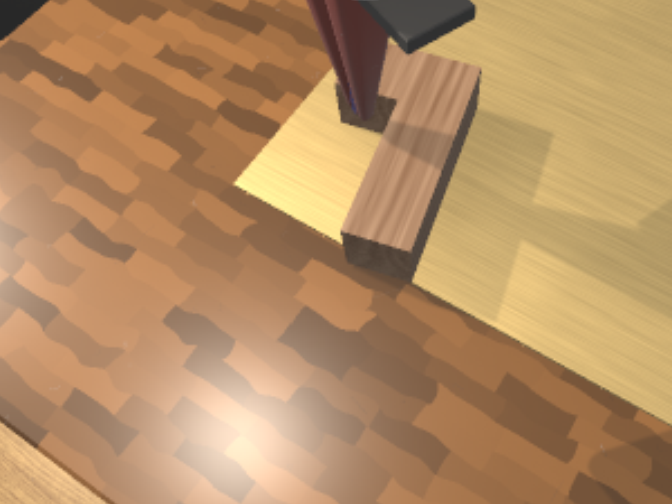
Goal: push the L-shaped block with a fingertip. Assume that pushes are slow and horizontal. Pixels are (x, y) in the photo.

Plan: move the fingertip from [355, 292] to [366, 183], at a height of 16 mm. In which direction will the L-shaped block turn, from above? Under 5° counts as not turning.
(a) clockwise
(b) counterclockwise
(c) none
a

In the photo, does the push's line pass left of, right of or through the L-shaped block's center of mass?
Left of it

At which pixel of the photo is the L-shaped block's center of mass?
[406, 144]

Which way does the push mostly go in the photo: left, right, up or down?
up
